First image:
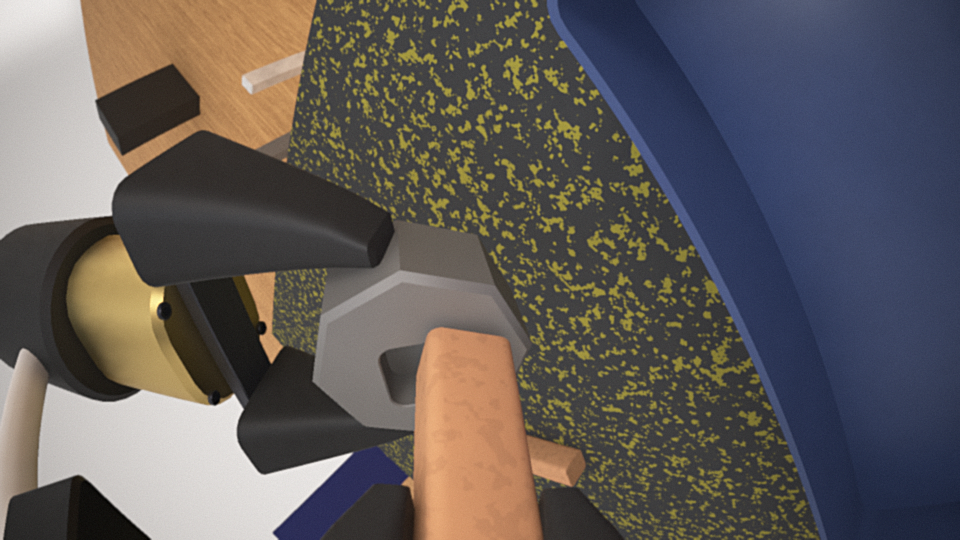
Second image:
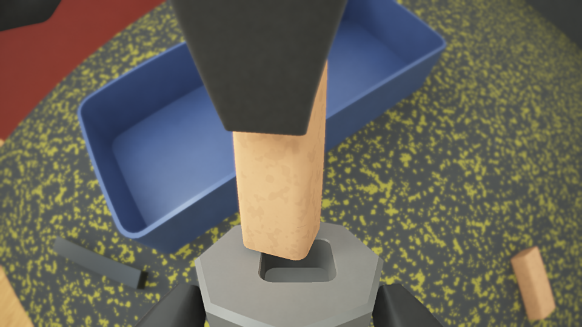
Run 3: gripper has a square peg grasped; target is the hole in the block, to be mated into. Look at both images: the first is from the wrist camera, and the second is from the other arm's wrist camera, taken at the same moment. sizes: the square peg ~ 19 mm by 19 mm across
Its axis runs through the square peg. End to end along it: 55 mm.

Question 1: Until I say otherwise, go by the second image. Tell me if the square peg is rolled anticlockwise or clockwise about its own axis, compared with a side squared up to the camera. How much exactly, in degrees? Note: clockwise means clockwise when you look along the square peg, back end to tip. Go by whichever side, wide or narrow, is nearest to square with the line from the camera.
22 degrees clockwise
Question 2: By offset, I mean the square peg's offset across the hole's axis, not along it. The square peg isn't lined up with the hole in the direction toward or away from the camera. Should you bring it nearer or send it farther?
Nearer
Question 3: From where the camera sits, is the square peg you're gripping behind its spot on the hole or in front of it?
Behind
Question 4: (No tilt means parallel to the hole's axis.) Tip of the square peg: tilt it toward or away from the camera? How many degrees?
Toward, 6°
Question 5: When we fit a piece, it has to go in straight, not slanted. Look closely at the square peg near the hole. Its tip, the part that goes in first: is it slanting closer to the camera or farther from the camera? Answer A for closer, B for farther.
B
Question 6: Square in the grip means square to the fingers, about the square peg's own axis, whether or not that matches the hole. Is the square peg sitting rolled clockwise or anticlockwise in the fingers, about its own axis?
clockwise
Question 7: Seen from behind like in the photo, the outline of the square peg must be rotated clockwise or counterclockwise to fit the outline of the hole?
counterclockwise
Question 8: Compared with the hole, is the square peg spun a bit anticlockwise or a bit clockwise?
clockwise
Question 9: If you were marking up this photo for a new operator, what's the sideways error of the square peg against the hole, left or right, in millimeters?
Left, 4.3 mm
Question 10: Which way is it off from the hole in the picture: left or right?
Left
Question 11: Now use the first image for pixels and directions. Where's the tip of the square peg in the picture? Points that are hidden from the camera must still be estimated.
(462, 361)
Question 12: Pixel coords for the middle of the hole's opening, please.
(426, 375)
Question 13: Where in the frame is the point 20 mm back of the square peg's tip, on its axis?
(466, 430)
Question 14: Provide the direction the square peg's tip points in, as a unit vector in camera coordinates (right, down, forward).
[-0.07, -0.56, 0.83]
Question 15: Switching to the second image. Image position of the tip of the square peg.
(282, 235)
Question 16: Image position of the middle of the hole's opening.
(297, 257)
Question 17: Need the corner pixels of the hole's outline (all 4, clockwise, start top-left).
(264, 238), (329, 238), (338, 280), (258, 281)
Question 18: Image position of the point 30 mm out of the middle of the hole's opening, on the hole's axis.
(299, 152)
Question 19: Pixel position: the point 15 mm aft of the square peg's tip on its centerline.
(282, 192)
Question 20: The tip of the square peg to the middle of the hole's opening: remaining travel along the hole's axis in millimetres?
1.7 mm
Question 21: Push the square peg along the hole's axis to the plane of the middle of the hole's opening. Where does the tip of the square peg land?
(282, 240)
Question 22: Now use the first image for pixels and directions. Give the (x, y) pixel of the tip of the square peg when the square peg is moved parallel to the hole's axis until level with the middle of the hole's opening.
(461, 356)
